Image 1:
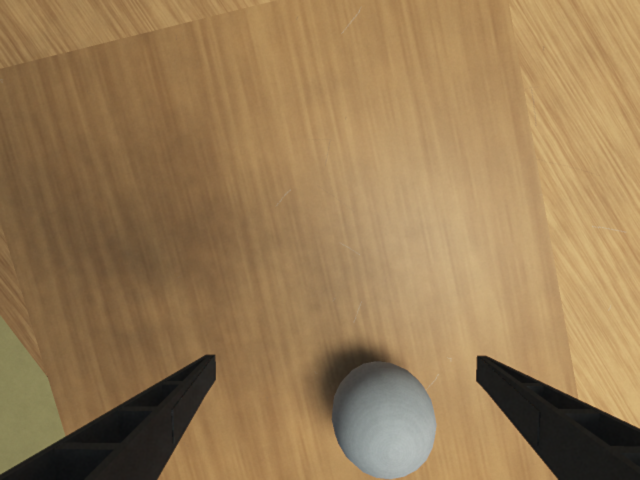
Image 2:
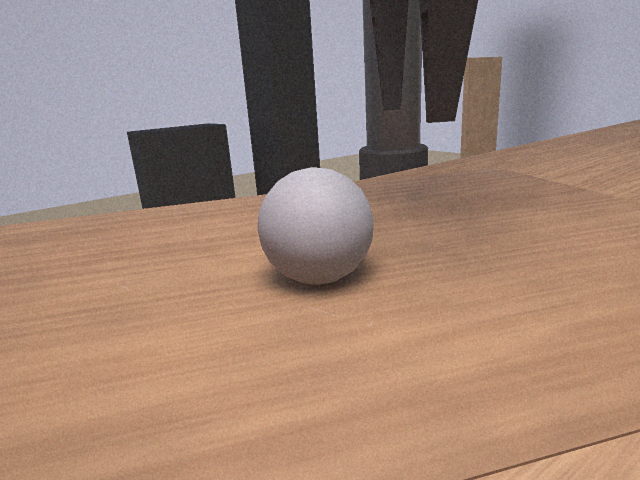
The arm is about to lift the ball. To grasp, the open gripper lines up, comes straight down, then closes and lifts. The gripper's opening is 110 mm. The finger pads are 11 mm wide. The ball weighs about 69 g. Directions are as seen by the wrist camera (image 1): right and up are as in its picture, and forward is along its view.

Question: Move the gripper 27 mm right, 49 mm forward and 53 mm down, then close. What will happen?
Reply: It's held firmly, and lifts cleanly.
